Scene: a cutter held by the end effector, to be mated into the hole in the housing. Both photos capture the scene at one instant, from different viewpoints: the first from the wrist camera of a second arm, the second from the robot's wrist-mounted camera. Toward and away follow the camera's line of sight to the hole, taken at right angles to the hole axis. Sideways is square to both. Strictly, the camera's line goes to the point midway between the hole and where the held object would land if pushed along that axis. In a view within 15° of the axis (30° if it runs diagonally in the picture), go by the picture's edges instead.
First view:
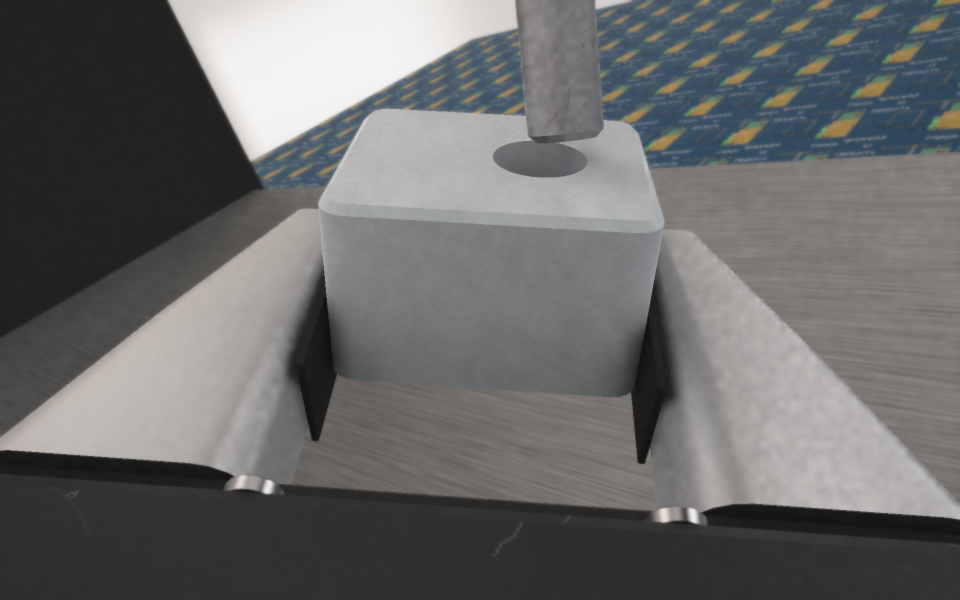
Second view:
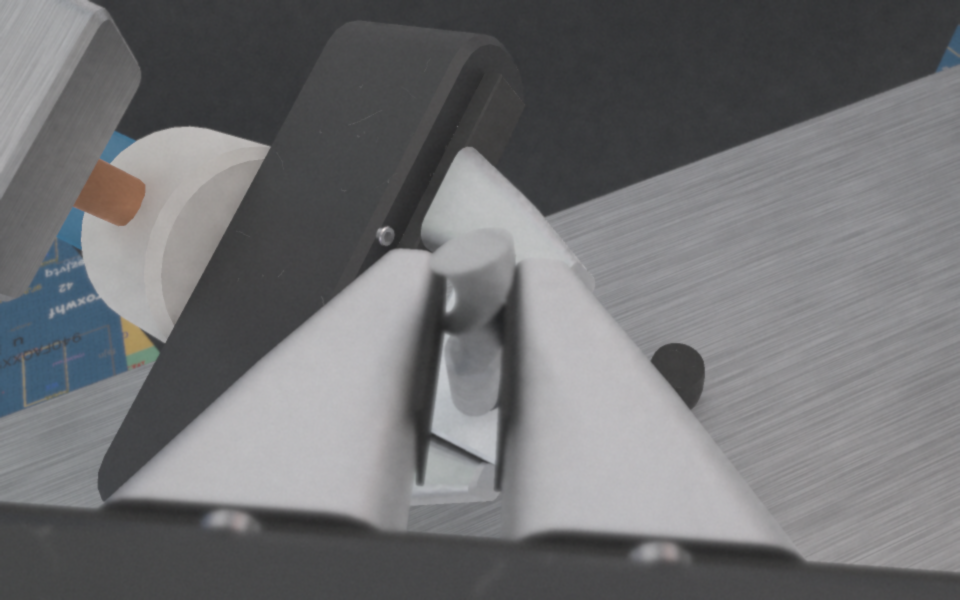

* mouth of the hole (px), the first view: (539, 158)
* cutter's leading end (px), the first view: (566, 139)
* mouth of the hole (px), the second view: (485, 382)
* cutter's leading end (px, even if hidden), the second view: (474, 394)
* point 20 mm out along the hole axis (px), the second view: (446, 360)
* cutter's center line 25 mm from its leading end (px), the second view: (473, 363)
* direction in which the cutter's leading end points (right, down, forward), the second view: [0.00, 0.31, 0.95]
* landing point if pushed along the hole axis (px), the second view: (478, 396)
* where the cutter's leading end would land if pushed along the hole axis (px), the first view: (564, 159)
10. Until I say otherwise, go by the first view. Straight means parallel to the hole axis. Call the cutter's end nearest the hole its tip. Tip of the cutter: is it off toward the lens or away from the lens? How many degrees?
Toward the lens, 17°
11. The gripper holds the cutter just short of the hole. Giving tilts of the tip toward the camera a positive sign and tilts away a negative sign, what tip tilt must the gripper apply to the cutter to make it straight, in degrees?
-17°
